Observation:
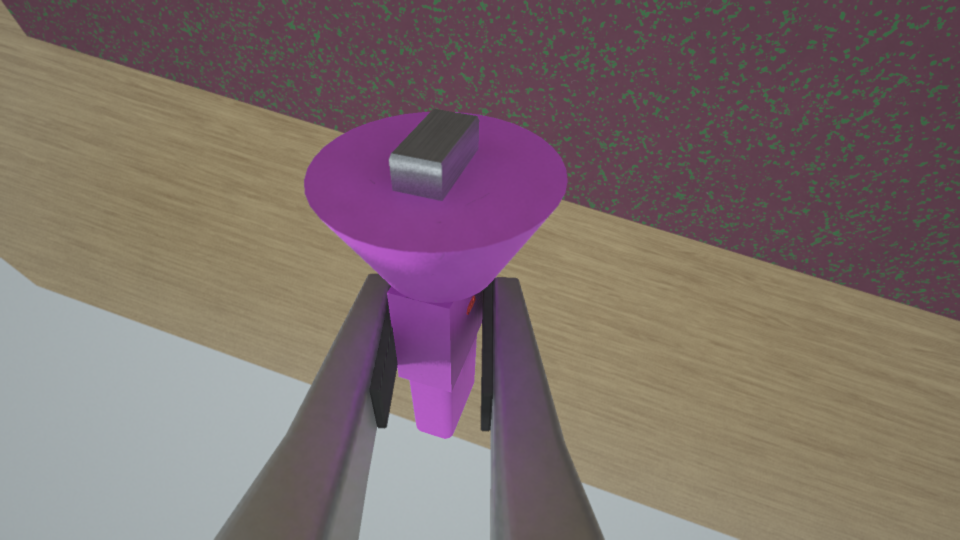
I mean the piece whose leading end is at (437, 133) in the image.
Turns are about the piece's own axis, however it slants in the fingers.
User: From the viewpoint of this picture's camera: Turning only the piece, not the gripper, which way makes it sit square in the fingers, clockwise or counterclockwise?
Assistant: Counterclockwise
